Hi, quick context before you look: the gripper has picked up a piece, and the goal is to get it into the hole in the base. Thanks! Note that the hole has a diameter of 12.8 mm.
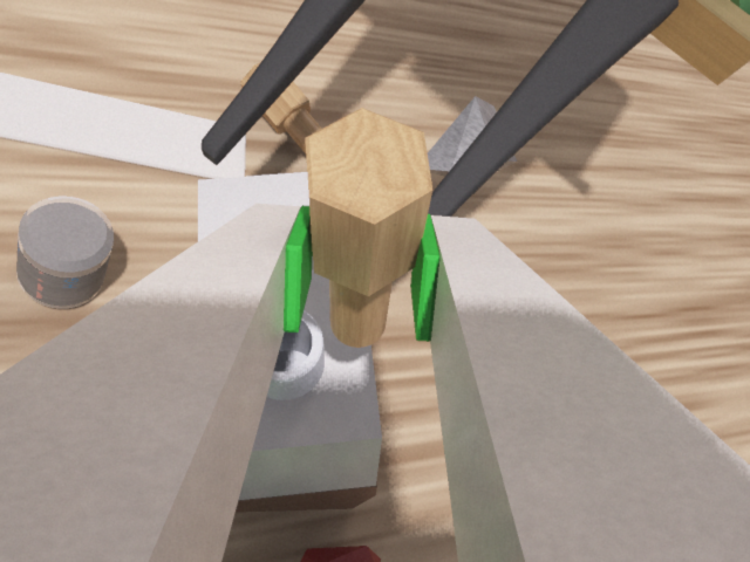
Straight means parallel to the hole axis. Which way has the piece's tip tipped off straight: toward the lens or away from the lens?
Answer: Away from the lens, by 2°.

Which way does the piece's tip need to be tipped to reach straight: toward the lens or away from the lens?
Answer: Toward the lens, by 2°.

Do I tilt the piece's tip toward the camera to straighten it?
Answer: Yes.

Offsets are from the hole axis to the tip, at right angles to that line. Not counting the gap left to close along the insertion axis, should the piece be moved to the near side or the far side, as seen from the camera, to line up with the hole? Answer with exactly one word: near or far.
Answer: far

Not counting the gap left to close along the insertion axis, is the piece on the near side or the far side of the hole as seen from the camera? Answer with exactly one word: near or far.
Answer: near

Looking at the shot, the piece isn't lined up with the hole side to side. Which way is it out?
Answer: Right

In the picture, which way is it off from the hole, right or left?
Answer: right

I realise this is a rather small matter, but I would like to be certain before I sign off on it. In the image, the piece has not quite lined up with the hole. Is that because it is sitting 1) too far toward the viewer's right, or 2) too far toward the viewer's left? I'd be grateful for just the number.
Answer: 1
